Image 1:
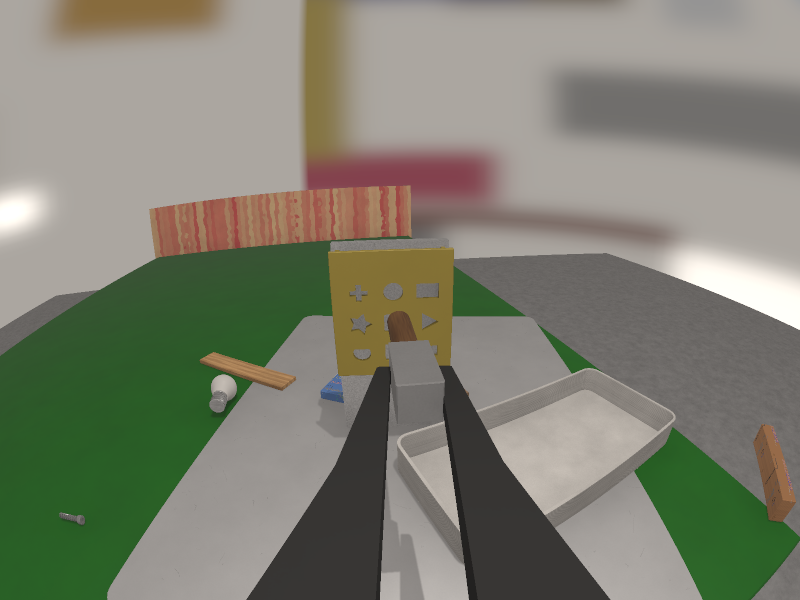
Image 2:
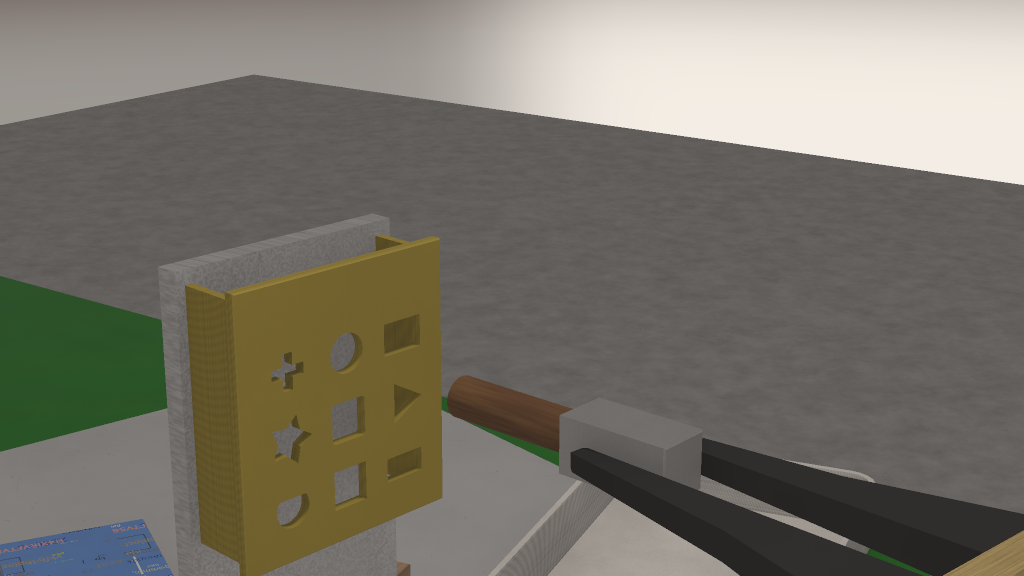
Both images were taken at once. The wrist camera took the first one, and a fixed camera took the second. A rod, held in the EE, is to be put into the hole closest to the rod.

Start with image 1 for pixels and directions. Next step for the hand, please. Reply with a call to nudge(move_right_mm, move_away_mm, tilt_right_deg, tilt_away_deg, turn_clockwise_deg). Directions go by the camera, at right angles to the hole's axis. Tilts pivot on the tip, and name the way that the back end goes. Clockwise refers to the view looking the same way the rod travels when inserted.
nudge(-0.7, -1.1, -2, 0, 0)
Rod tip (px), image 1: (398, 321)
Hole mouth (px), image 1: (393, 292)
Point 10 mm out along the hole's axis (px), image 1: (393, 296)
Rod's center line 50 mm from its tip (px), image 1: (409, 363)
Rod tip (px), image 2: (462, 396)
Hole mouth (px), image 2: (346, 353)
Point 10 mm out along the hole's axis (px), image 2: (367, 360)
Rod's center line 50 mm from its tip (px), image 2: (591, 439)
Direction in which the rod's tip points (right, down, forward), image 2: [-0.75, -0.20, 0.63]
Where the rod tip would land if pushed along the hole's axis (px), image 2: (348, 355)
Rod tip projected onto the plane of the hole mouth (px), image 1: (394, 293)
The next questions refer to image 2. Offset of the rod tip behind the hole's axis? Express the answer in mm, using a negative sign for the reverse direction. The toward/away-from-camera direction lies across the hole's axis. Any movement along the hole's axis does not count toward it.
1.2
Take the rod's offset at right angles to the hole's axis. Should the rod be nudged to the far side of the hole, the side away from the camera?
No
